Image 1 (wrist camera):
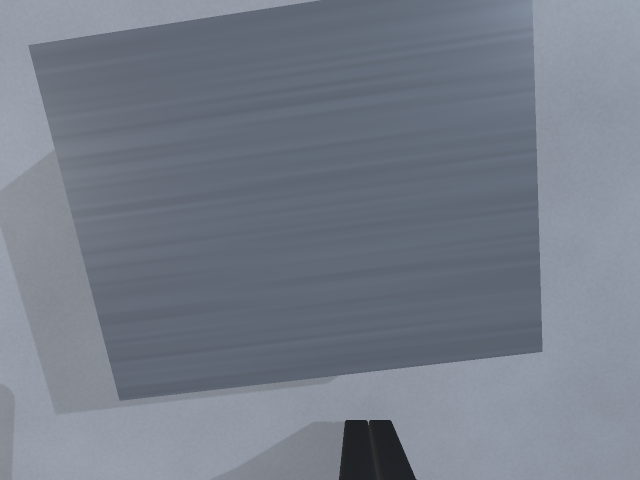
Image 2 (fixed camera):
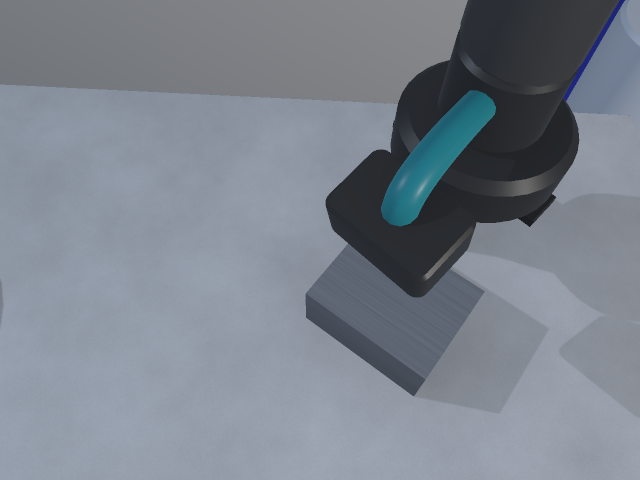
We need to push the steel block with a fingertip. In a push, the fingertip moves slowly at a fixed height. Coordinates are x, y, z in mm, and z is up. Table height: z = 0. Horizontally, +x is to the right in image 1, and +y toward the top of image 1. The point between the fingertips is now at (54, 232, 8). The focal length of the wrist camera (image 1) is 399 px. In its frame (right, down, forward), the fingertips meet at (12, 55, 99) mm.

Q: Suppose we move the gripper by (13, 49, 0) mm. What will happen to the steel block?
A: It slides, and turns counterclockwise by about 25° (seen from above).

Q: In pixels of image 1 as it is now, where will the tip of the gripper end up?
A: (431, 268)

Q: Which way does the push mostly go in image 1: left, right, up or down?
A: up

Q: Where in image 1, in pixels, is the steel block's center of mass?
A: (307, 198)
